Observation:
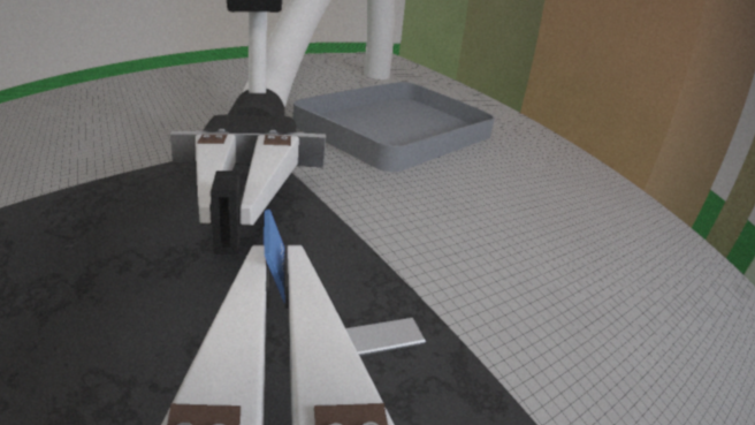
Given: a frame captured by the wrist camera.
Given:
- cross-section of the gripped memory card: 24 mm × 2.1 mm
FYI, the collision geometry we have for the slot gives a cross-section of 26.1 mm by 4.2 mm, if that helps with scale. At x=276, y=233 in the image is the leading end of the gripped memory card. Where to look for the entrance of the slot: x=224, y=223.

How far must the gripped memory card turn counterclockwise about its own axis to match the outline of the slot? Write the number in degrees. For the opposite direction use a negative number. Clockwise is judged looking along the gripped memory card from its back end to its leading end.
-19

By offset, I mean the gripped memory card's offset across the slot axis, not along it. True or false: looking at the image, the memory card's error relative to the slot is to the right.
True

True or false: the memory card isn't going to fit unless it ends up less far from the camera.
False

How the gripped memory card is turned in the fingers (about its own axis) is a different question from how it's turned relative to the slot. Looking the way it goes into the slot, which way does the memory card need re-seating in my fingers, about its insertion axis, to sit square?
Clockwise
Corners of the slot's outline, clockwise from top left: x=218, y=197, x=228, y=197, x=230, y=248, x=221, y=248
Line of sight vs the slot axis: 30 deg
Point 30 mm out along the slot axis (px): x=218, y=261
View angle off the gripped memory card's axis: 31 deg
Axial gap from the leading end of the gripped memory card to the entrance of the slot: 14.2 mm
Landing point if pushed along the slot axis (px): x=275, y=217
